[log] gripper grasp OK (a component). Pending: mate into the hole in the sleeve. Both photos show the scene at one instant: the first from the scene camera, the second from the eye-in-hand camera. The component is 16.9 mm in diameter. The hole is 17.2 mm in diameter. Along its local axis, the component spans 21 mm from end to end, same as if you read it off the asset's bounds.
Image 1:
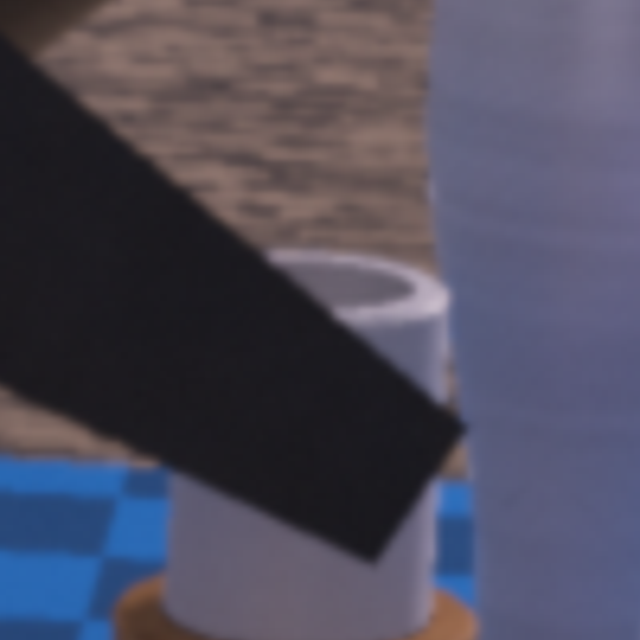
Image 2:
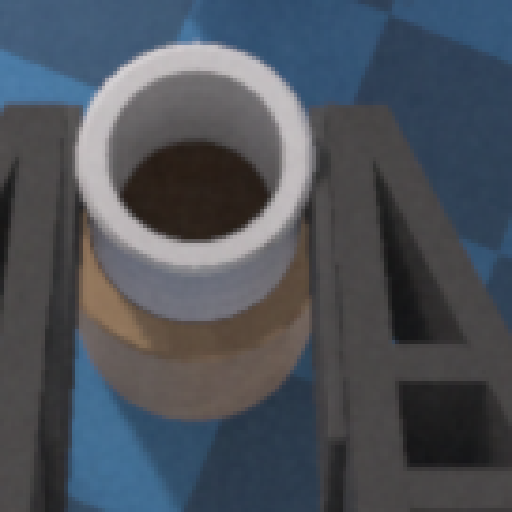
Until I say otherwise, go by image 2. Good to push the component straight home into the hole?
Yes. It's lined up and straight, so push it straight in.

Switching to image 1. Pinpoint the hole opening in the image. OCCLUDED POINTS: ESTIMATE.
[296, 611]

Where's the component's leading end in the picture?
[297, 609]

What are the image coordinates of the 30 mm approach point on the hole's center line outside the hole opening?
[322, 154]

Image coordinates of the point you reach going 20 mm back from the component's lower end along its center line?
[314, 306]

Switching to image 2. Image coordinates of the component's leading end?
[195, 216]

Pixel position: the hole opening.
[194, 217]

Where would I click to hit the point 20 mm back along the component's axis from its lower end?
[195, 160]

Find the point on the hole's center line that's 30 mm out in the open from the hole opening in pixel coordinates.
[193, 127]

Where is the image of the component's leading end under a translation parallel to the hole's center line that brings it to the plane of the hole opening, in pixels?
[195, 217]

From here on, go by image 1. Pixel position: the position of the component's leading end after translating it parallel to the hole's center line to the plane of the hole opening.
[296, 611]
